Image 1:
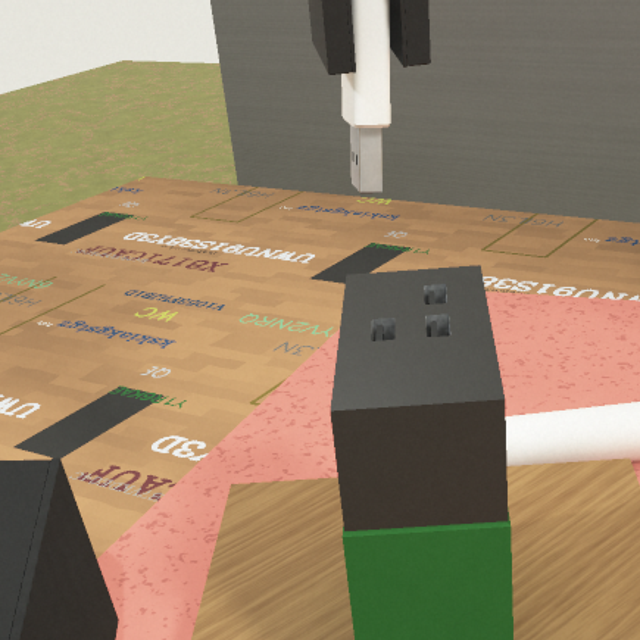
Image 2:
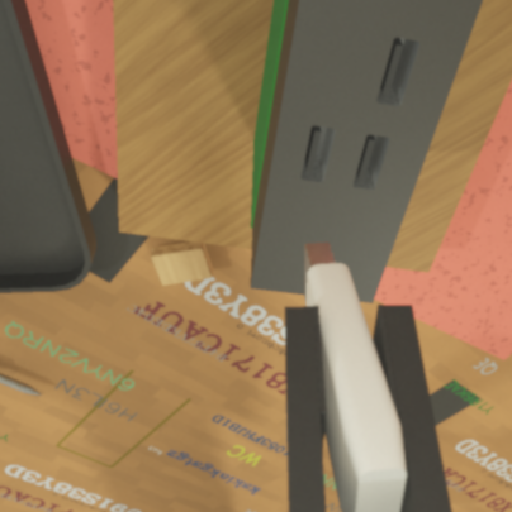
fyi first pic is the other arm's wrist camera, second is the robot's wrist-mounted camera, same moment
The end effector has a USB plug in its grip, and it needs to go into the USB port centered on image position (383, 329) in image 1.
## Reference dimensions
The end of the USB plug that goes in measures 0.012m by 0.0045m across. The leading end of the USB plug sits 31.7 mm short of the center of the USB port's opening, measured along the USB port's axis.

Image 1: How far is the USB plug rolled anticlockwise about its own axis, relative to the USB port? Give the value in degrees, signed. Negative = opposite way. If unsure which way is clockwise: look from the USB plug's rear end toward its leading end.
+10
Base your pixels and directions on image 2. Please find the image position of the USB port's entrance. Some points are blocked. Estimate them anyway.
(317, 154)
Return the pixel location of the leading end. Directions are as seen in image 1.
(366, 188)
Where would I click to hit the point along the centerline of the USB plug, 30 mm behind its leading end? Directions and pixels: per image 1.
(364, 17)
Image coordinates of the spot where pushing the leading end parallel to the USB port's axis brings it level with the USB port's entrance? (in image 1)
(380, 341)
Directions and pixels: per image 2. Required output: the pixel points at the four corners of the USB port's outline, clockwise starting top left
(311, 125), (336, 128), (323, 182), (300, 179)
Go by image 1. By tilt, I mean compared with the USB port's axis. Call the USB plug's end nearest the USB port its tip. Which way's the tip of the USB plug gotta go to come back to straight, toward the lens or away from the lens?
Away
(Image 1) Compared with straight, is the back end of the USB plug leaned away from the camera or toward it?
Away from the camera
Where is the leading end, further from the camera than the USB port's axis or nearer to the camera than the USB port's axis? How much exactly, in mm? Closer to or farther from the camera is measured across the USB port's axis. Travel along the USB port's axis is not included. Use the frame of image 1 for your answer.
nearer, 6.5 mm
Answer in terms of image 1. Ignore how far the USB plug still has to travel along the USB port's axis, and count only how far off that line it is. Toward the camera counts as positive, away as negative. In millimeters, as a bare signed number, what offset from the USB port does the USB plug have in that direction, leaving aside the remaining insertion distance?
6.5
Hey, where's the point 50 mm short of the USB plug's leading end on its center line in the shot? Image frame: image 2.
(371, 482)
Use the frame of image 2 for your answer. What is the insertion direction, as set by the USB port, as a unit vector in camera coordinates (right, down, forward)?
[-0.02, -0.73, 0.68]
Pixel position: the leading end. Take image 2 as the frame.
(316, 270)
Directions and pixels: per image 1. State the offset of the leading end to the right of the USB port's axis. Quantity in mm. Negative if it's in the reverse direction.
-0.8
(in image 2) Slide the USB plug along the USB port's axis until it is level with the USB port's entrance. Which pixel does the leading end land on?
(309, 181)
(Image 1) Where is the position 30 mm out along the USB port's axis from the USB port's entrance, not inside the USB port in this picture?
(370, 188)
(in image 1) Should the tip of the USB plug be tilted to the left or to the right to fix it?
The tip should be tilted to the right.
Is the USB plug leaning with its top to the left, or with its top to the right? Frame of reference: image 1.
Top to the right
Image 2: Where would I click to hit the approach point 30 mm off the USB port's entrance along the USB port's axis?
(326, 236)
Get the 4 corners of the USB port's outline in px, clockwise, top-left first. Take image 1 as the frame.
(371, 319), (395, 317), (395, 339), (370, 341)
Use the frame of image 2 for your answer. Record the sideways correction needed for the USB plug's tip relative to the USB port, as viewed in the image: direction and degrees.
Right, 6°
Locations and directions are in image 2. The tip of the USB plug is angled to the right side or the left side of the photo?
It is angled to the left side.
